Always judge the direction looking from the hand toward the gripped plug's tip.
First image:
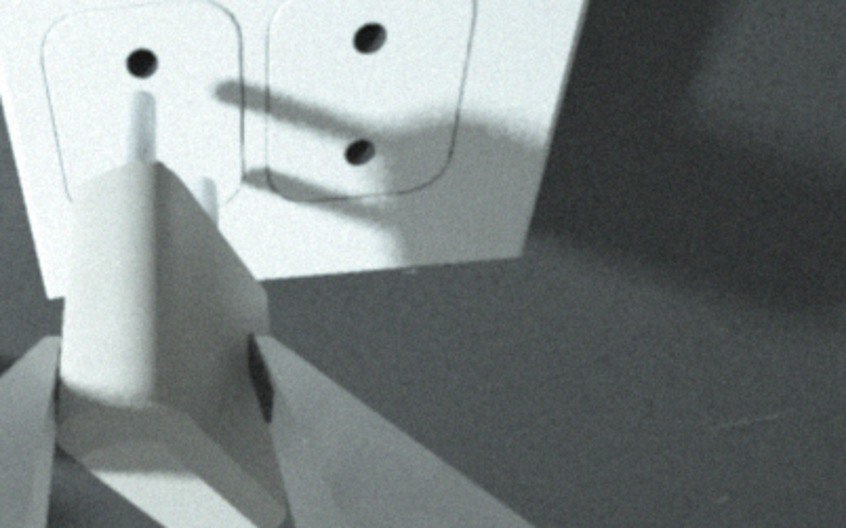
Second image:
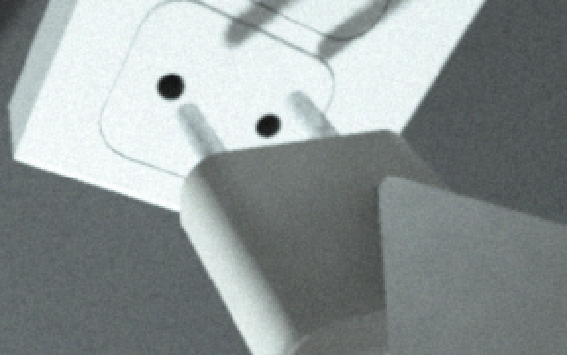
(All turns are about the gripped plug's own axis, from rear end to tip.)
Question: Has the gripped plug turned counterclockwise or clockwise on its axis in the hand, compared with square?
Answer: Counterclockwise
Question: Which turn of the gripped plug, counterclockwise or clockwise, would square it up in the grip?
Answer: Clockwise
